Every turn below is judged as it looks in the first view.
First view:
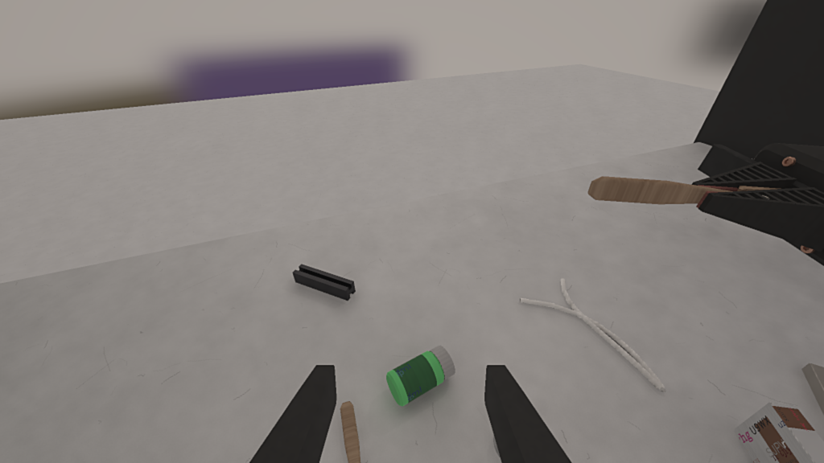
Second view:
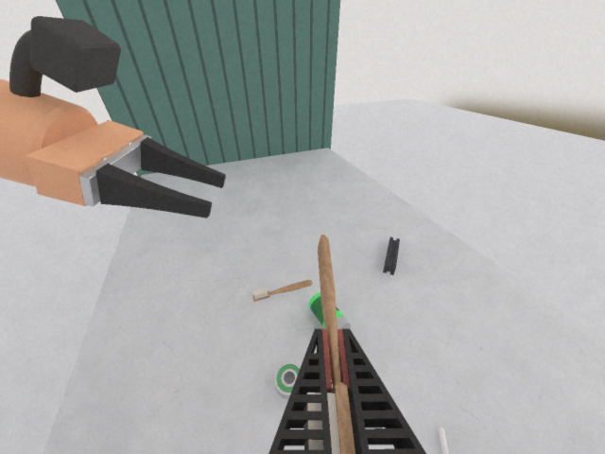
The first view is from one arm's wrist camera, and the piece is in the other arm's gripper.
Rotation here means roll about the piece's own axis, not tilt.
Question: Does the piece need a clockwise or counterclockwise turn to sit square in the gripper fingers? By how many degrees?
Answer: Clockwise, 8°
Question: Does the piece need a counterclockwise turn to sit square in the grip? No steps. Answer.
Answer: No
